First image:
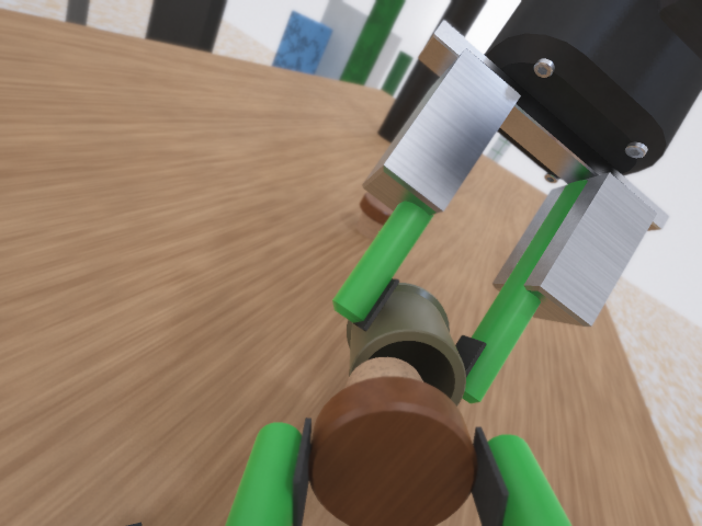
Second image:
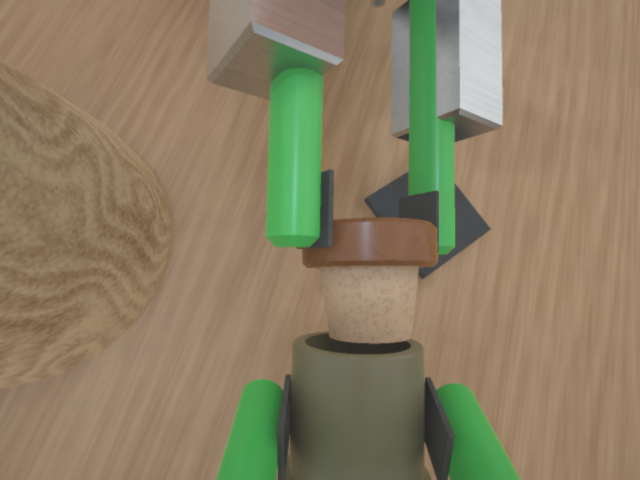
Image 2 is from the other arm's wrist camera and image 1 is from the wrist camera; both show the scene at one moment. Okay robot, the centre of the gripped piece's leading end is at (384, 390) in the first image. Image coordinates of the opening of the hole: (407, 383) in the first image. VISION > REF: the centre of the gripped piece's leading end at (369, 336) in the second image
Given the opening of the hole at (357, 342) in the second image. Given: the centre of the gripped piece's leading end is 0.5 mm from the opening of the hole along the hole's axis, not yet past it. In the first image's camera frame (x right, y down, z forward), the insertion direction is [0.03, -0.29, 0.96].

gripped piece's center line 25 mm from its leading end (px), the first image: (392, 471)
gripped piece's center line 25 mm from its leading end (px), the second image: (367, 231)
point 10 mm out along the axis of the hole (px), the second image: (357, 297)
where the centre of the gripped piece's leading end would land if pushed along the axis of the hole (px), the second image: (369, 338)
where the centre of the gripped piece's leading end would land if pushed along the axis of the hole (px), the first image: (384, 389)
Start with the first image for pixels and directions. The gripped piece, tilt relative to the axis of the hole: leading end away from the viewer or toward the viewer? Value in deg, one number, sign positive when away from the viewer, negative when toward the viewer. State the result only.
-2.2
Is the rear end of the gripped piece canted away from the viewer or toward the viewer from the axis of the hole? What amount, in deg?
away, 2.2°
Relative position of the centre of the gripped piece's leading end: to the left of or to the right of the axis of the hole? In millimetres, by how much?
left, 5.8 mm
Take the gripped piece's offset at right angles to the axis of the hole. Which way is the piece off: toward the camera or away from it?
Away from the camera, 0.9 mm.
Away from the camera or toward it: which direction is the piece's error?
Away from the camera.
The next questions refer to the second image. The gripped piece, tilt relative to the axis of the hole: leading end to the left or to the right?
right
